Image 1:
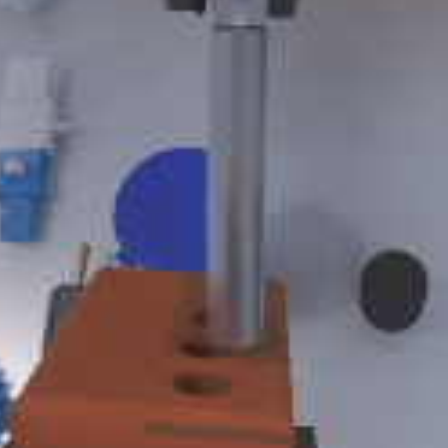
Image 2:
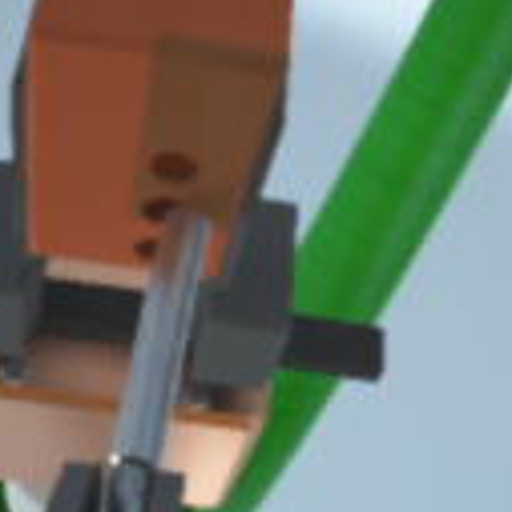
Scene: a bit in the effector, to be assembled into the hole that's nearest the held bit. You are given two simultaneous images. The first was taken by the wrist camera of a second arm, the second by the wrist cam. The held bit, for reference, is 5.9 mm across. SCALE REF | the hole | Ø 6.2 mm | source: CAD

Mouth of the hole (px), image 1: [207, 348]
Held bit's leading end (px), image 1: [235, 343]
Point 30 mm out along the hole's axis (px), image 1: [229, 65]
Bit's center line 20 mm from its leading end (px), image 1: [236, 159]
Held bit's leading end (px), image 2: [187, 216]
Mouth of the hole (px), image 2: [164, 212]
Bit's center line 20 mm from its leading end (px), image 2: [157, 359]
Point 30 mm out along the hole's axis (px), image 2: [134, 433]
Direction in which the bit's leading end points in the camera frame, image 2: [0.15, -0.95, 0.28]
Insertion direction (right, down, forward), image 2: [0.07, -0.95, 0.29]
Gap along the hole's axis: 0.6 mm
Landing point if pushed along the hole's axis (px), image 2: [188, 212]
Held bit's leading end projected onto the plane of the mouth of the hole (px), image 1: [234, 348]
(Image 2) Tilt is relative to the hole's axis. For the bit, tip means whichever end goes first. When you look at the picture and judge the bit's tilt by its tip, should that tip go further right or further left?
The tip should go further left.
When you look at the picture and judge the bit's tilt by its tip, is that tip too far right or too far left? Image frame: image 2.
The tip is too far right.
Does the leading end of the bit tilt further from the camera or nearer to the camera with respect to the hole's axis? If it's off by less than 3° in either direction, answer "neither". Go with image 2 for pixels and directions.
neither
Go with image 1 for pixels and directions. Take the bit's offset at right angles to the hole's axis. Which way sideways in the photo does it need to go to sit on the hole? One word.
left
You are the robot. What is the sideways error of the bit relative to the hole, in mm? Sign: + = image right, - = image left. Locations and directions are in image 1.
+2.9 mm
